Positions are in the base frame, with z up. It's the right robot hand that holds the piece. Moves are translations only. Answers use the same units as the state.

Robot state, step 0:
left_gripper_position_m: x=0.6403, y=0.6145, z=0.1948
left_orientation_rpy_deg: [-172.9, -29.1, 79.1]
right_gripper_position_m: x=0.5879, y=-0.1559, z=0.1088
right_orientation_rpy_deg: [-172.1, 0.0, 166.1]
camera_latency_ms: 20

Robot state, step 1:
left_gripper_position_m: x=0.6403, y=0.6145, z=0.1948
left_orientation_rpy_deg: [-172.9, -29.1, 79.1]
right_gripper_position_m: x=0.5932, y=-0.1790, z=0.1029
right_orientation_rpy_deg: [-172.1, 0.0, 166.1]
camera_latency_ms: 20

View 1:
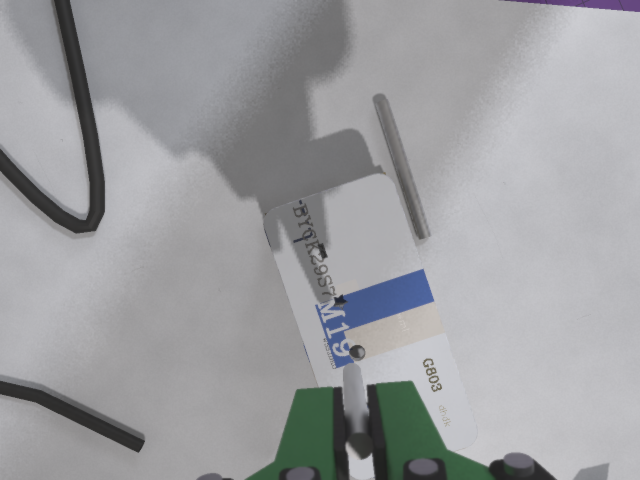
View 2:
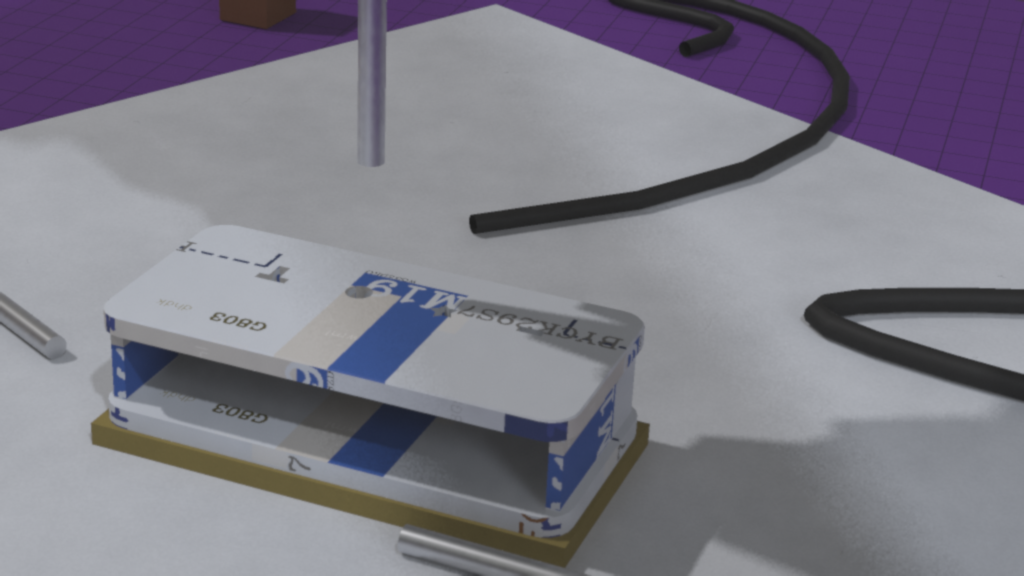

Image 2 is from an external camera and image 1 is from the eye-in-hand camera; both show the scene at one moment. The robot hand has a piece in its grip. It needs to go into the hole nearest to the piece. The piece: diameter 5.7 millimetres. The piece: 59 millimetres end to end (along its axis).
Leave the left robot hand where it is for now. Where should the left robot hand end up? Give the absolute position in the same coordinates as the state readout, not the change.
x=0.6403, y=0.6145, z=0.1948
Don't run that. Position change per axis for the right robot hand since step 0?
x=0.0053, y=-0.0231, z=-0.0059
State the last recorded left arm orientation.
[-172.9, -29.1, 79.1]
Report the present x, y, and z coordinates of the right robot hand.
x=0.5932, y=-0.1790, z=0.1029
